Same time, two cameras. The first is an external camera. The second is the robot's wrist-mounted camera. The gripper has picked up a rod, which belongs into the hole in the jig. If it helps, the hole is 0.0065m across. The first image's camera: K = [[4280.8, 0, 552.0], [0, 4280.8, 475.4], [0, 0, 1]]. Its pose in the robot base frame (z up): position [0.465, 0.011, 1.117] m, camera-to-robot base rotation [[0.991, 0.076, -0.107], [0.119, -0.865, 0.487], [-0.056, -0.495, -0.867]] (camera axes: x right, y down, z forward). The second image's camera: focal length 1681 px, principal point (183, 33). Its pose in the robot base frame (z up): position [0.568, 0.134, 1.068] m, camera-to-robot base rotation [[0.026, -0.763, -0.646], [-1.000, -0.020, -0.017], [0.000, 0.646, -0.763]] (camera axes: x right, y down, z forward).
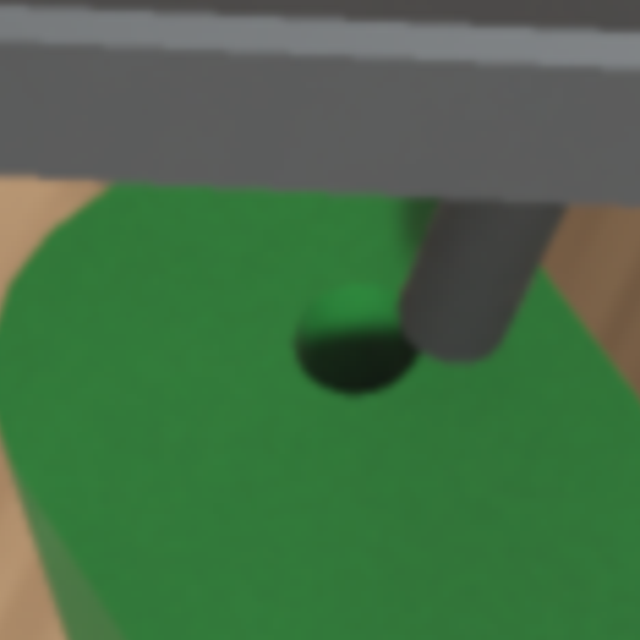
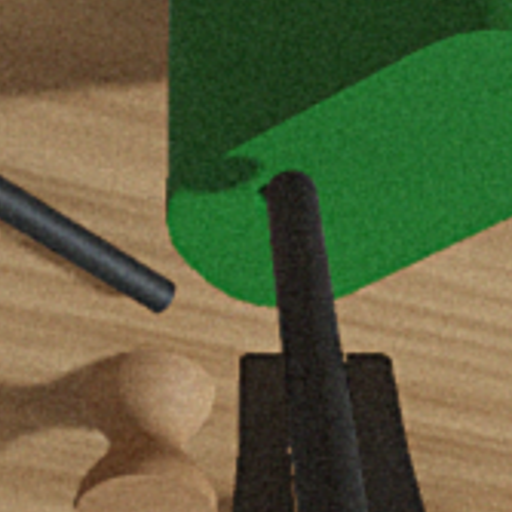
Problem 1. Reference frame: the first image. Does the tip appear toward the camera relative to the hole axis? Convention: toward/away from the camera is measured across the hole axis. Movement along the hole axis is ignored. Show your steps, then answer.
The first image: tip at (453, 314), hole at (358, 339)
The second image: tip at (291, 192), hole at (282, 200)
Let g be the gap along the axis, d the offset away from the first image's camera, and s the offset to the right in the first image
s ≈ 4.8 mm
In the first image it looks 0.4 mm out along the axis: 0.53 g + 0.85 d - 0.02 s = 0.4
In the second image it looks -0.8 mm out along the axis: 0.72 g + 0.11 d - 0.69 s = -0.8
Solving: g = 3.8 mm, d = -1.8 mm
Answer: yes

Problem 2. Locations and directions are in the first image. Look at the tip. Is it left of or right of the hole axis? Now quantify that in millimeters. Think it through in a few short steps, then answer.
Tip at (453, 314), hole at (358, 339)
Gap along the axis ≈ 3.8 mm
Pushed straight in, it lands at (459, 354)
Its miss has a component of 97.0 px right
Scale that way ≈ 20.2 px/mm
Offset = 97.0 / 20.2 = 4.8 mm
Answer: right, 4.8 mm

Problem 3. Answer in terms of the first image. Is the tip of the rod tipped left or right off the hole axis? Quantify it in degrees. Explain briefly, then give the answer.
Tip at (453, 314)
10 mm back along its center line: (501, 209)
If it were straight, that would be at (437, 200)
The difference has a component of 61.8 px right
At about 21.43 px/mm, that's 61.8 / 21.43 = 2.9 mm
Its rear end leans asin(2.9 / 10) = 17° that way, so its tip points left
Answer: left, 17°

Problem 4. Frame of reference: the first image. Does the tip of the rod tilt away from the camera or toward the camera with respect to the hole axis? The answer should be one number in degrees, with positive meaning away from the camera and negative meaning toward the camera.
+4
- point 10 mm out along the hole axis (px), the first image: (338, 229)
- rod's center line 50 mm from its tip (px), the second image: (328, 486)
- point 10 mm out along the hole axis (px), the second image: (286, 267)
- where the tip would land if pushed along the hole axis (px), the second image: (289, 168)
